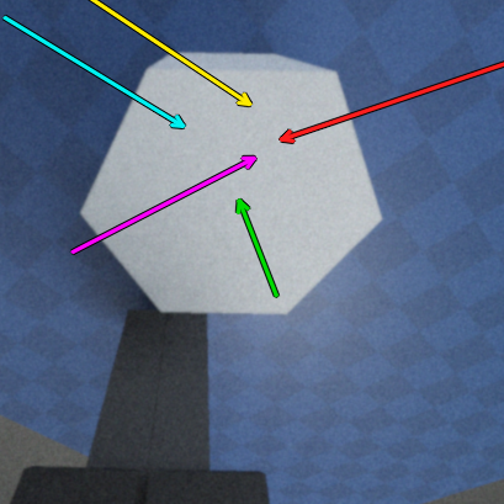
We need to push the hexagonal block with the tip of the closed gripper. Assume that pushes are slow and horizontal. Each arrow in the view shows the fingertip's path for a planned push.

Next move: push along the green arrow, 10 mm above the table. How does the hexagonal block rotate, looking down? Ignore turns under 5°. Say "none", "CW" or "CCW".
none
